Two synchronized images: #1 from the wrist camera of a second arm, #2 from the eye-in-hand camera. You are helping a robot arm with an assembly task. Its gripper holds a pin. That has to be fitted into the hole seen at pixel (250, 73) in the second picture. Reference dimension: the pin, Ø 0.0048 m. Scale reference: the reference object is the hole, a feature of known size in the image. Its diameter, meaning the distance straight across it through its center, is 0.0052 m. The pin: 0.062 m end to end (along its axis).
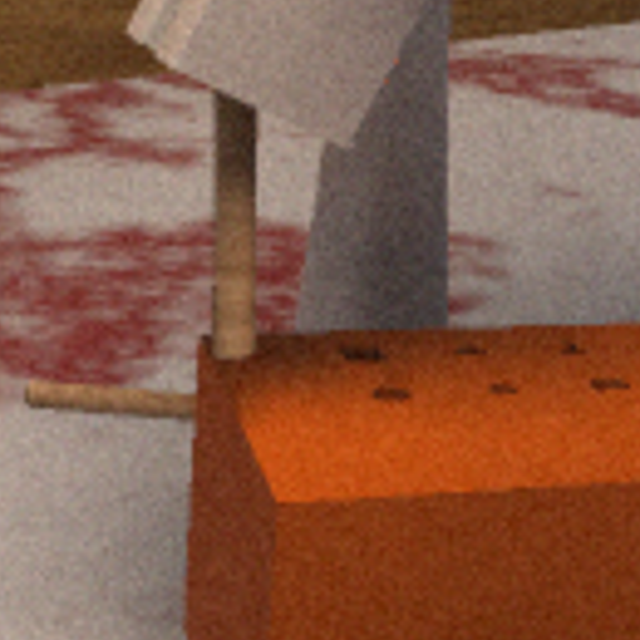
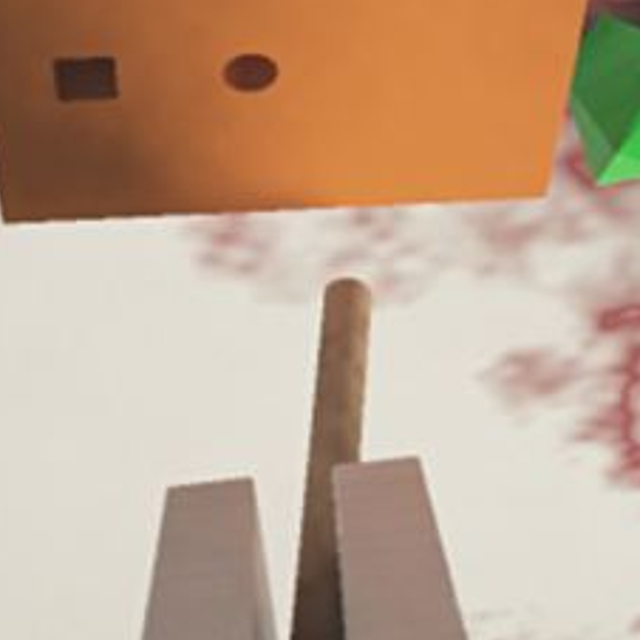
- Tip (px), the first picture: [233, 358]
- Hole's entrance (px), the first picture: [391, 394]
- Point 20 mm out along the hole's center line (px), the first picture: [403, 242]
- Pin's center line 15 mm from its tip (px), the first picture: [234, 230]
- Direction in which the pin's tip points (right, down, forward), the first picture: [-0.03, 1.00, 0.07]
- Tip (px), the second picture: [348, 287]
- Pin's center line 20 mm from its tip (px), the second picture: [333, 467]
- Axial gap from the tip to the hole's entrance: 8.8 mm
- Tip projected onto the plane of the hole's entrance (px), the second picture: [340, 218]
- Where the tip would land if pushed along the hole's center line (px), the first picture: [229, 429]
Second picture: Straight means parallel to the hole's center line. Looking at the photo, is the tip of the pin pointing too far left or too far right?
It's pointing too far right.
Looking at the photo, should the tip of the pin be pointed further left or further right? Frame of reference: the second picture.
It should be pointed further left.
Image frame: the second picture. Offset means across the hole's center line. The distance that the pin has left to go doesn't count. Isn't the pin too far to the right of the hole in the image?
Yes
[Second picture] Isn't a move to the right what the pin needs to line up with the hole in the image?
No
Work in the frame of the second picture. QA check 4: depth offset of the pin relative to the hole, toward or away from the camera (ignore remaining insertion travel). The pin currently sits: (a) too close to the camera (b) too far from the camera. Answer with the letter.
b
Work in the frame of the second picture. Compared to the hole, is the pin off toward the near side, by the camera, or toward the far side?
Toward the far side, 22.4 mm.
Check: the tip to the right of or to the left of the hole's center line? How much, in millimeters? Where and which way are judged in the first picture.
19.1 mm left
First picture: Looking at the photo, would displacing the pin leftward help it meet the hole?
No
